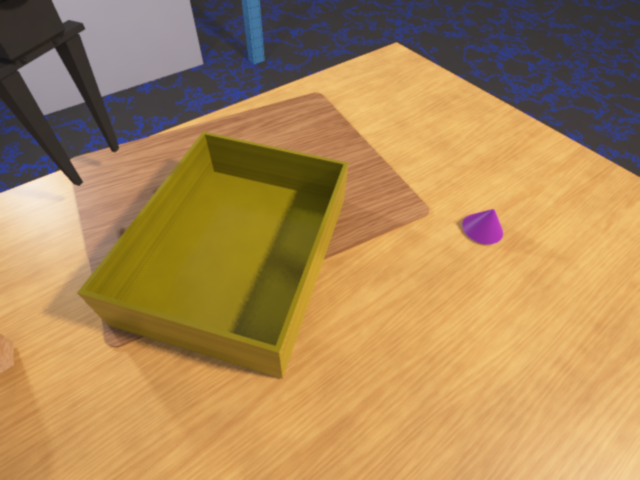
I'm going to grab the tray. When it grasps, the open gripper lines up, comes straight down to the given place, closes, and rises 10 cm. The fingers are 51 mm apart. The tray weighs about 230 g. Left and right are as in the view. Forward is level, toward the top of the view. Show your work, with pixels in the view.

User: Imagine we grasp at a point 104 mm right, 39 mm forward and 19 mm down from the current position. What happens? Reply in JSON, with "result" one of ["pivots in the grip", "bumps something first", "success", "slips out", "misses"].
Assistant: Open fingertips: (193, 172) and (215, 145)
Their height above the table: 13 mm
Way in: clear.
Between the pads: nothing. They close 7 mm to the side of it.
Answer: {"result": "misses"}
